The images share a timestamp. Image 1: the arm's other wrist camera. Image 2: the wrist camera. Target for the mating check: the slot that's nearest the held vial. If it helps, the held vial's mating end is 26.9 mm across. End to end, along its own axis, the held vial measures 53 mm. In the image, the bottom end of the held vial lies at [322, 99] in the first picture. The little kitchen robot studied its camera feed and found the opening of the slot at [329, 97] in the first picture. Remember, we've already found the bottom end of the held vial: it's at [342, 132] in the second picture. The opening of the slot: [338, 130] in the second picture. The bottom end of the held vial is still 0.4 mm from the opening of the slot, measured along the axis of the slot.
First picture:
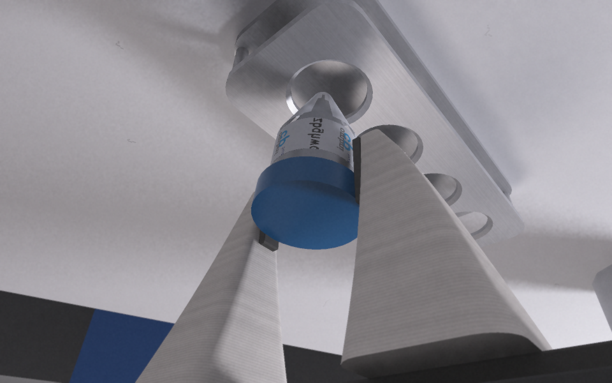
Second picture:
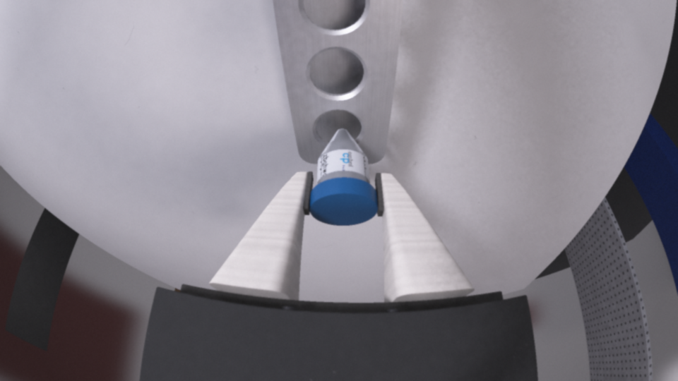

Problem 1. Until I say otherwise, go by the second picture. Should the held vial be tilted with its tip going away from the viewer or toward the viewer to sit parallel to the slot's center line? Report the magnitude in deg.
4 degrees away
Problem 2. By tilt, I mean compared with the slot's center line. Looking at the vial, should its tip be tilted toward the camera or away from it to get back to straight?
away
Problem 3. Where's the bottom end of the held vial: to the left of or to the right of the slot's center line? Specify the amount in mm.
2.3 mm right
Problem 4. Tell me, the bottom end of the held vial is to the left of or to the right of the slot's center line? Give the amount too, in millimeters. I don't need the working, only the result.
2.3 mm right
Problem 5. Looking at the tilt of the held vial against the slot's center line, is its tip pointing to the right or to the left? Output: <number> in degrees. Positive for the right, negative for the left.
-2
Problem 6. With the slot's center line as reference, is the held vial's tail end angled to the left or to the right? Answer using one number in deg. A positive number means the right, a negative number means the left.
2
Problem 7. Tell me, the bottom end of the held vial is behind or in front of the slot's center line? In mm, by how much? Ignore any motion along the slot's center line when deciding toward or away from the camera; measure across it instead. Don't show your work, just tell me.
0.7 mm behind
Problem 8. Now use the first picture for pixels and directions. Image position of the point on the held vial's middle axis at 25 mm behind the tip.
[316, 147]
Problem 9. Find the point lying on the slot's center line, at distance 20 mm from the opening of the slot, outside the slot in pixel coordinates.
[329, 136]
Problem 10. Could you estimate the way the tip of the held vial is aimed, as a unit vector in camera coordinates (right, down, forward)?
[0.10, -0.76, 0.64]
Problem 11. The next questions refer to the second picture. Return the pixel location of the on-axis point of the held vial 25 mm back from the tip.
[342, 164]
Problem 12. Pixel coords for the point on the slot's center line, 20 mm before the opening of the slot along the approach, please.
[337, 153]
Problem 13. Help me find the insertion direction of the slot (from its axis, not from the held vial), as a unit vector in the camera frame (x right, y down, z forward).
[0.03, -0.79, 0.61]
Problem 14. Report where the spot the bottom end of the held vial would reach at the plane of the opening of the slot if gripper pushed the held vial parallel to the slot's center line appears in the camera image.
[342, 132]
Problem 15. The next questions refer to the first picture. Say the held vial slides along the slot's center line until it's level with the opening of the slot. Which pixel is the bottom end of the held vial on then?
[322, 98]
